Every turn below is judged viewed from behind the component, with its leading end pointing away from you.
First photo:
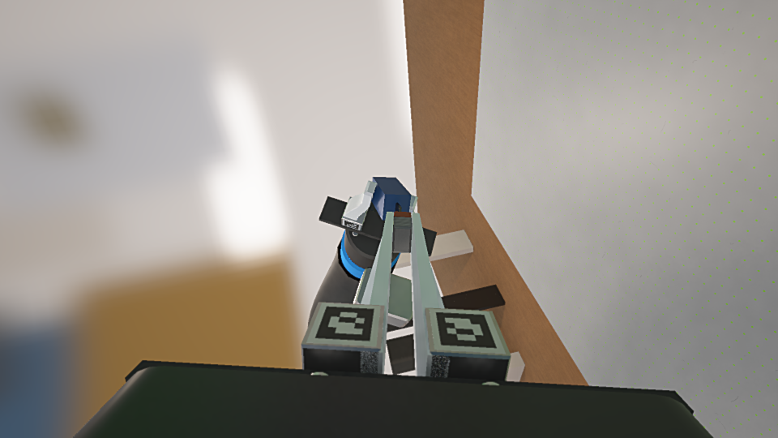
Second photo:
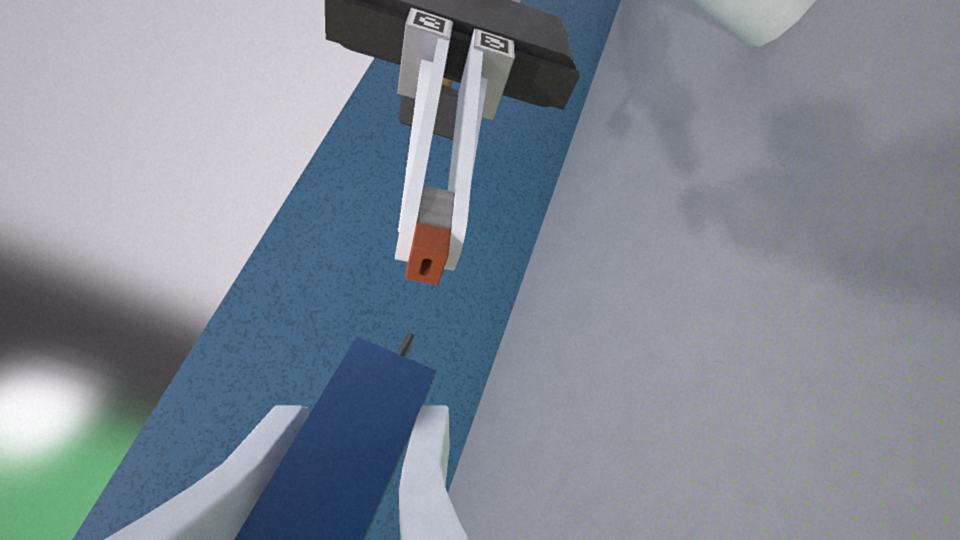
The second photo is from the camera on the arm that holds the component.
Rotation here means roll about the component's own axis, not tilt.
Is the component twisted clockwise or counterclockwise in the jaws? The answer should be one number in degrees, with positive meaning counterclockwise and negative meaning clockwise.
-12.9
